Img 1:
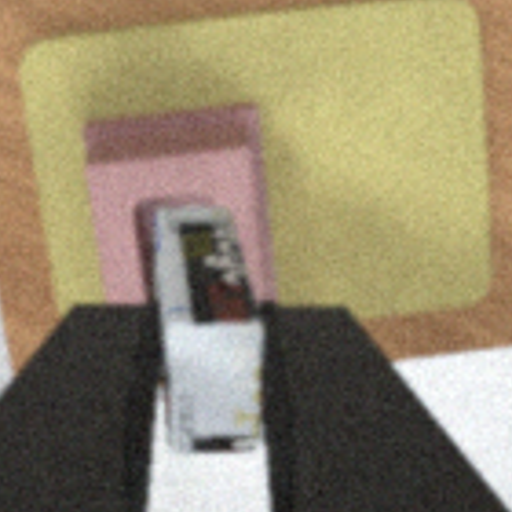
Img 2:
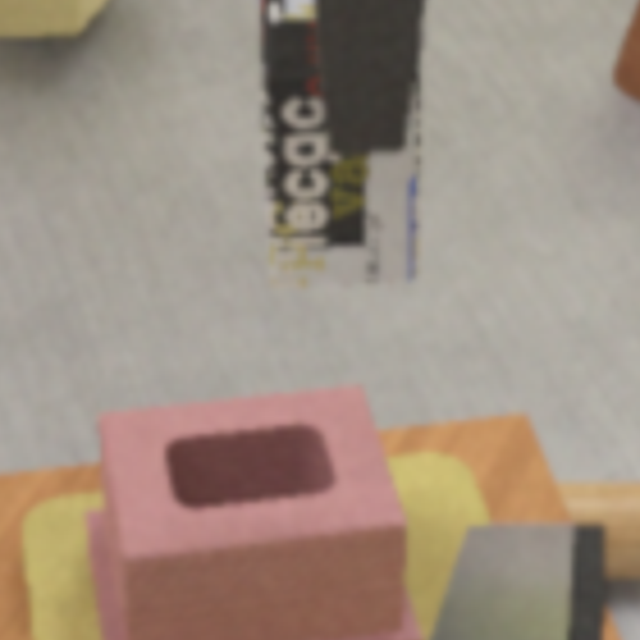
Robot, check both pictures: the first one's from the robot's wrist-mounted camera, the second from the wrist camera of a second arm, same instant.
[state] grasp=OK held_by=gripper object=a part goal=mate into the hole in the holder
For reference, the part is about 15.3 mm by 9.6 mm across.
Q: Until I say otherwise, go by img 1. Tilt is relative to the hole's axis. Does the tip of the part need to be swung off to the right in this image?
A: Yes.
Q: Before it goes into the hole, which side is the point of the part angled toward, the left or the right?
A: It's angled toward the left.
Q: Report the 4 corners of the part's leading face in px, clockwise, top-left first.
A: (154, 207), (232, 205), (230, 316), (156, 318)
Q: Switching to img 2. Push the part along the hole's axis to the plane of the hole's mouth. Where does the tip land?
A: (335, 477)
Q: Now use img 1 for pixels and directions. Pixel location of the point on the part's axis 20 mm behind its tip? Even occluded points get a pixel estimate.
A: (204, 332)
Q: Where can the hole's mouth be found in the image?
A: (179, 252)
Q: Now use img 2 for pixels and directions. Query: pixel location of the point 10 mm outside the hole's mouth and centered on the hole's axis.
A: (249, 396)
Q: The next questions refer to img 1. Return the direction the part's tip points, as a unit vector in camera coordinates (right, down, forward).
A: [-0.08, -0.34, 0.93]
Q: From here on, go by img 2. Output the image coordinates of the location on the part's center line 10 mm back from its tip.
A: (341, 182)
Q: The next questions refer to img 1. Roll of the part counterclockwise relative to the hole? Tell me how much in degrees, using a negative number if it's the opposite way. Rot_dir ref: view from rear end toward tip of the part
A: -7
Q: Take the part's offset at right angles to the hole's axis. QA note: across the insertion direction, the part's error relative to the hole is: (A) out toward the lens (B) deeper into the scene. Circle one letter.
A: A
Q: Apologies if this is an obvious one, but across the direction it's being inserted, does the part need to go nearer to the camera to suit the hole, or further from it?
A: further
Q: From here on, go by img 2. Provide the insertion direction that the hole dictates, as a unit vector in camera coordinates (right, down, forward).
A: [-0.08, 0.83, 0.56]
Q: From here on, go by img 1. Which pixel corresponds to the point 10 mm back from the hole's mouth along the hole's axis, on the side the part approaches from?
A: (177, 275)
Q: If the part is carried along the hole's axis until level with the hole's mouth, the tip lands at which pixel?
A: (197, 193)
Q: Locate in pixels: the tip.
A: (193, 263)
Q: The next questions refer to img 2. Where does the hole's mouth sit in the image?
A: (249, 465)
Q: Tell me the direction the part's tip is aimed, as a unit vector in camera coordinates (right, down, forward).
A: [-0.06, 0.78, 0.63]
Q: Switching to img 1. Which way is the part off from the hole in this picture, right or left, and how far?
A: Right, 2.1 mm
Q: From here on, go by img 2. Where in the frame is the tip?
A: (341, 257)
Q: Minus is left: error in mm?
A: 9.7 mm
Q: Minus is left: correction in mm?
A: -9.7 mm
